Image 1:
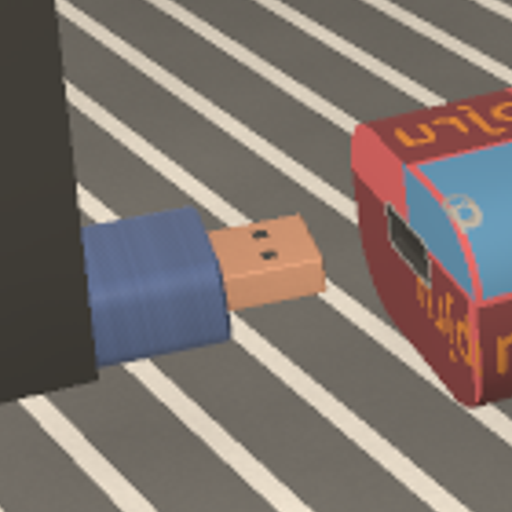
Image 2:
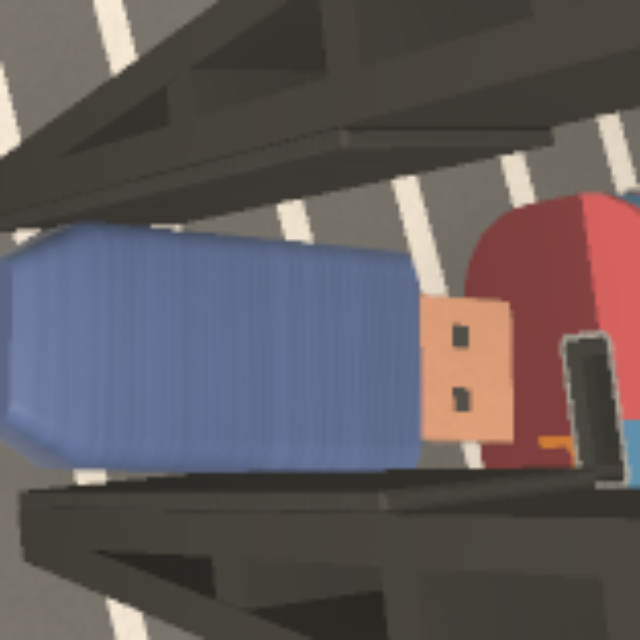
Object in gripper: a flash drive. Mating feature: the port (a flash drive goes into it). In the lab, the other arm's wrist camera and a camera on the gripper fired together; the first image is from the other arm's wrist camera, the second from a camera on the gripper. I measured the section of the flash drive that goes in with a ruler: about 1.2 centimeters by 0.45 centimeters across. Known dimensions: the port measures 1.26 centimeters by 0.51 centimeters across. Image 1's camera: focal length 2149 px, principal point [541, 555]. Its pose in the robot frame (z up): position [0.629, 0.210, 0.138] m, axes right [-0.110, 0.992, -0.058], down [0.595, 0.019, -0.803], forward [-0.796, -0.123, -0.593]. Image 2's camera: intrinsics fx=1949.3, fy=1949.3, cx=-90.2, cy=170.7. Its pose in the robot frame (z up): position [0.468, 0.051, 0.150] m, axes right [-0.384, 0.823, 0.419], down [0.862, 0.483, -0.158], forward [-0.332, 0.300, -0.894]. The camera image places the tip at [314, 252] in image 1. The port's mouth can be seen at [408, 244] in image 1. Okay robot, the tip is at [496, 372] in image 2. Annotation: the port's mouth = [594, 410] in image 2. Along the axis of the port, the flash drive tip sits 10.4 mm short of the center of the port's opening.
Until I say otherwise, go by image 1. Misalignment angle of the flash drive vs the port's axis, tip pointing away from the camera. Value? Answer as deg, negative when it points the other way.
-6

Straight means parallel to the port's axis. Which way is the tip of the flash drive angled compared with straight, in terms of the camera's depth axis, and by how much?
Toward the camera, 6°

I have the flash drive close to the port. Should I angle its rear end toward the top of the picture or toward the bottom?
Bottom

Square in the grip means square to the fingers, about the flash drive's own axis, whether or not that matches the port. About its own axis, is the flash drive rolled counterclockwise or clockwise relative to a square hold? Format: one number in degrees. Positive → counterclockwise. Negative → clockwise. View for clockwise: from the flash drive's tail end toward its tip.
0

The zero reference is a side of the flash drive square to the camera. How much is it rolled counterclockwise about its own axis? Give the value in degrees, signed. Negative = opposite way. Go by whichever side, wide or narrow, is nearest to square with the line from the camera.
-29

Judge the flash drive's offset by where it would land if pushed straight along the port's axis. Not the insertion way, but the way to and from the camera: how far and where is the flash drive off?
3.5 mm too far from the camera
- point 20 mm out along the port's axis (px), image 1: [247, 286]
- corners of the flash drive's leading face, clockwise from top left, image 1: [300, 212], [323, 258], [327, 292], [305, 246]
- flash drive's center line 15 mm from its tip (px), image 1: [189, 277]
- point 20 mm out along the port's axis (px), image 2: [414, 427]
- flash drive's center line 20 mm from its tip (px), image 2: [304, 360]
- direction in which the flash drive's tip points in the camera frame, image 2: [0.91, 0.09, 0.41]
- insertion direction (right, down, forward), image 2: [0.90, -0.02, 0.43]
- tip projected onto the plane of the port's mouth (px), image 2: [587, 365]
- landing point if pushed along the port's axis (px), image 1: [396, 231]
